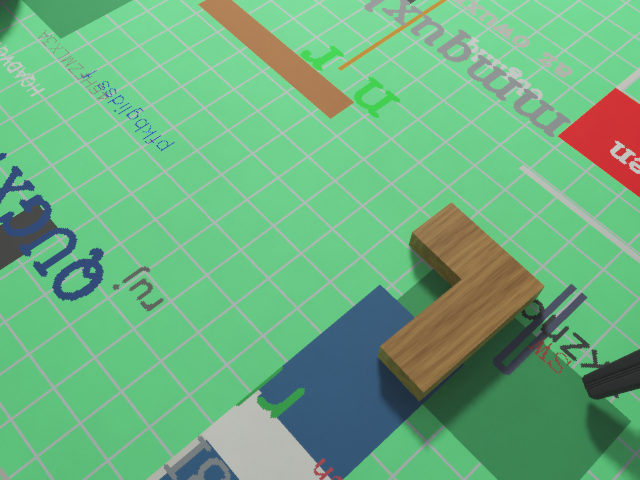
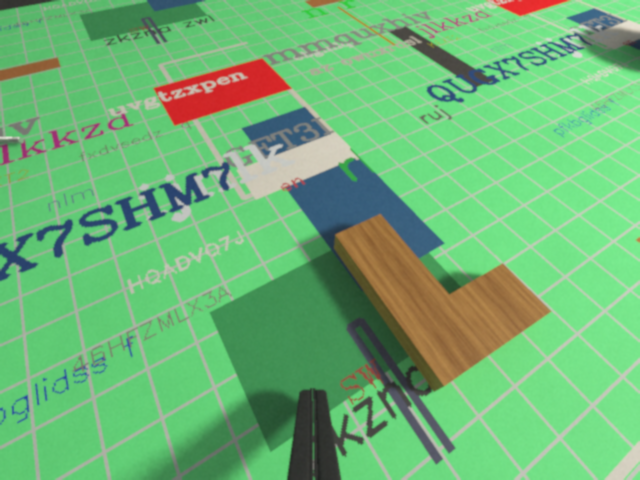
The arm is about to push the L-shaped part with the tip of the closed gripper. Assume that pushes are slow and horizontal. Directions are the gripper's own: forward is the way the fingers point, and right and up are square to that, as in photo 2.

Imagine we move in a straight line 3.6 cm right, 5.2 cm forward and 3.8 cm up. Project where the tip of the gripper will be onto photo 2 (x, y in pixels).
(384, 253)

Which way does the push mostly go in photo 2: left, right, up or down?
up

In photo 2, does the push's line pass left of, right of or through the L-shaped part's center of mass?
Left of it

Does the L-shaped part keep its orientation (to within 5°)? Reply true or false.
false

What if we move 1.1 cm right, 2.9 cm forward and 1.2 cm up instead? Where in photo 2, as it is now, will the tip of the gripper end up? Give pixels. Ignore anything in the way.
(335, 324)
